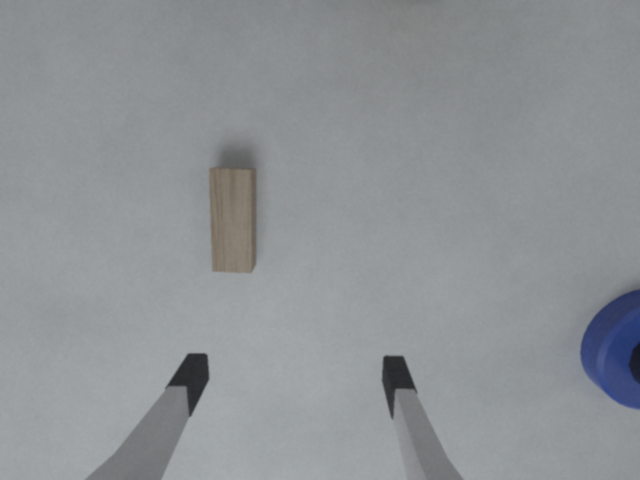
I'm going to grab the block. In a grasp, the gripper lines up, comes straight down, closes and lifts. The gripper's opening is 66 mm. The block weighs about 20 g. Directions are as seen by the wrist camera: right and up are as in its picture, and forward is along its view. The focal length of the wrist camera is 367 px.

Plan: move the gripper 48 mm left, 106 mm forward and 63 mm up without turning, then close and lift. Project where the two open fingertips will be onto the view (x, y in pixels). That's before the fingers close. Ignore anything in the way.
(186, 217) and (284, 218)

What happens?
It's held firmly, and lifts cleanly.

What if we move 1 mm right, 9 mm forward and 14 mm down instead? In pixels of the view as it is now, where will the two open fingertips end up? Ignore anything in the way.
(219, 392) and (381, 394)

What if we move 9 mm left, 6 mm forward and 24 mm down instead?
(191, 421) and (357, 423)

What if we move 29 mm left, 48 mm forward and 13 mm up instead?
(181, 308) and (309, 309)

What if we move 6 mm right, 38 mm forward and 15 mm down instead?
(245, 369) and (382, 371)

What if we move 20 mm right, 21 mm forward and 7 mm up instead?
(268, 333) and (419, 335)

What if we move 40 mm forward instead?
(233, 338) and (368, 340)

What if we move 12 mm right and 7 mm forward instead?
(243, 360) and (408, 362)

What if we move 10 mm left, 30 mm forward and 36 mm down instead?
(208, 421) and (350, 423)
